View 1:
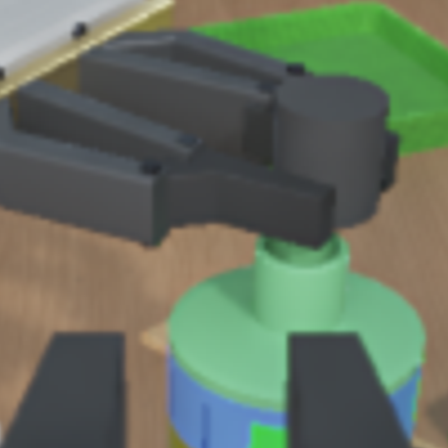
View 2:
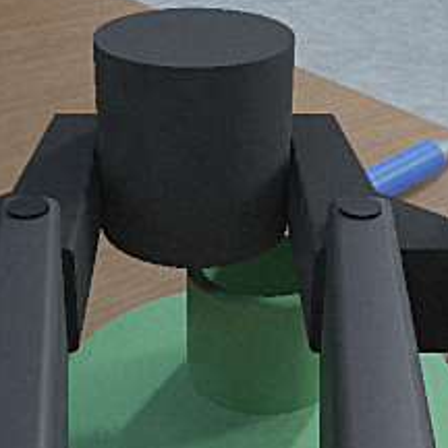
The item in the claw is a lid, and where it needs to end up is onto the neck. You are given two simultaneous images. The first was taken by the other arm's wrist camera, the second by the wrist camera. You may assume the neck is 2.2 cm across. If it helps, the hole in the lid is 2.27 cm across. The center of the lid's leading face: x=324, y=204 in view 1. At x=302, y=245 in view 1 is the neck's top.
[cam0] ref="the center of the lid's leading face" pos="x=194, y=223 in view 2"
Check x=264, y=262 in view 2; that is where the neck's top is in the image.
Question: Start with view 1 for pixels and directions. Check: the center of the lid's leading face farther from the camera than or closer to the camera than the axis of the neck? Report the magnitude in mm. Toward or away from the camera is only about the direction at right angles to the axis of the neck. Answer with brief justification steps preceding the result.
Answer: View 1: bottom at x=324, y=204, neck at x=302, y=245
View 2: bottom at x=194, y=223, neck at x=264, y=262
Let g be the gap along the axis, d the offset away from view 1's camera, and s the offset to the right in view 1
s ≈ 4.3 mm
In view 1 it looks 10.0 mm out along the axis: 0.87 g + 0.49 d = 10.0
In view 2 it looks -9.9 mm across the axis (right is positive): -0.86 d - 0.52 s = -9.9
Solving: g = 6.5 mm, d = 8.9 mm
Answer: 8.9 mm farther
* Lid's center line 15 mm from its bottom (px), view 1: x=329, y=145
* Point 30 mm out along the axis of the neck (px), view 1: x=311, y=126
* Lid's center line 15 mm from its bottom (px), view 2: x=194, y=122
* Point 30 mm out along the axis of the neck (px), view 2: x=271, y=59
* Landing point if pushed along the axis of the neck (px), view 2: x=194, y=263
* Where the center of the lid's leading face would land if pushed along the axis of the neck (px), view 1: x=322, y=228
